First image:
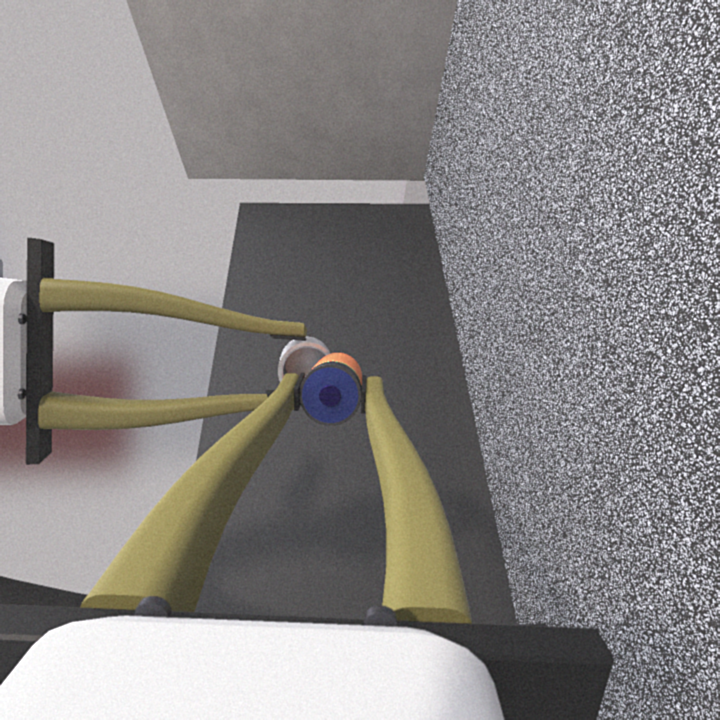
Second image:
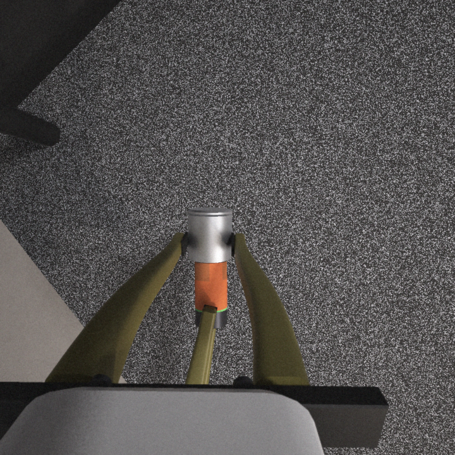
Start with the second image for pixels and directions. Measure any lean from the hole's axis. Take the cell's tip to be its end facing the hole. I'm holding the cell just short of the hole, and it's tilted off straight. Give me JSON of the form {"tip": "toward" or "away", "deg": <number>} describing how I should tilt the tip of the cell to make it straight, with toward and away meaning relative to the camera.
{"tip": "toward", "deg": 9}
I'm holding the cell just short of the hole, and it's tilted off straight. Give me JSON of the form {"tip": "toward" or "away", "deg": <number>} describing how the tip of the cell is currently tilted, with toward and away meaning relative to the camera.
{"tip": "away", "deg": 9}
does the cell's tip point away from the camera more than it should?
yes
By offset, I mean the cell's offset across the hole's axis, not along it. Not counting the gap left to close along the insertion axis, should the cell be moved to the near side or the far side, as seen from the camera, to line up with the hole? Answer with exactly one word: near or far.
near
